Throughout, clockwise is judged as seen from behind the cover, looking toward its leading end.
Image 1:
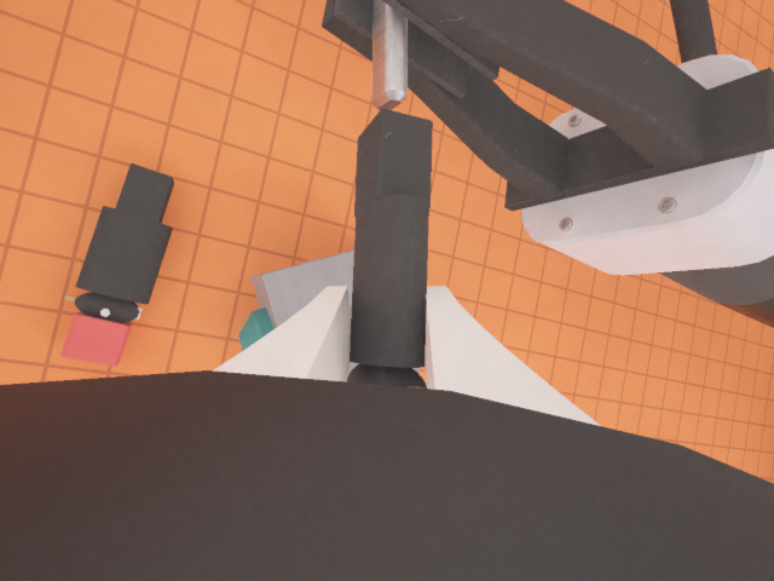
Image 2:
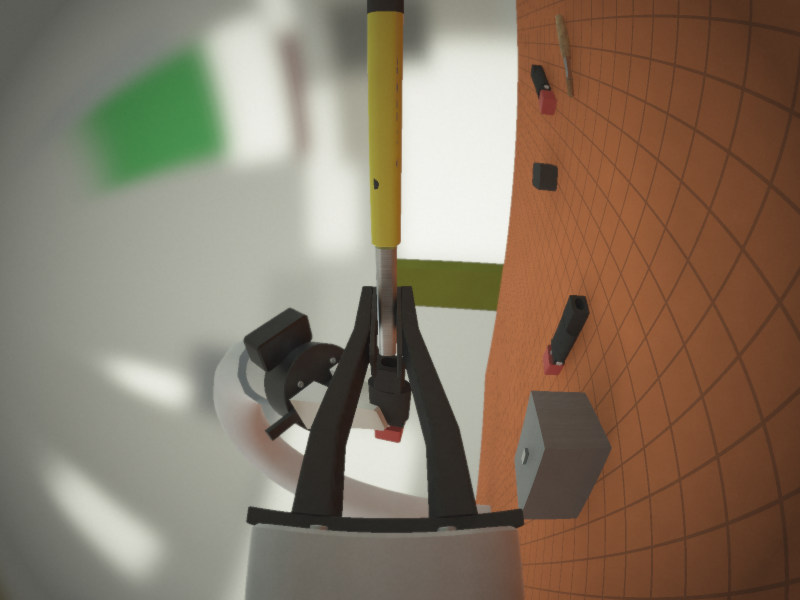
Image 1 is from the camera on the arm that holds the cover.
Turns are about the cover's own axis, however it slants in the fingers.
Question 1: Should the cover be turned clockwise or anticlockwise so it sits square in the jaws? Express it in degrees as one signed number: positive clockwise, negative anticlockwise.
-26.0

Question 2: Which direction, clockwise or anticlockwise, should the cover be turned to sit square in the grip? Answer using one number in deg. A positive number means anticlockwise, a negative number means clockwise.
26.0

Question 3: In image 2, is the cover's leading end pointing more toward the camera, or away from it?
toward
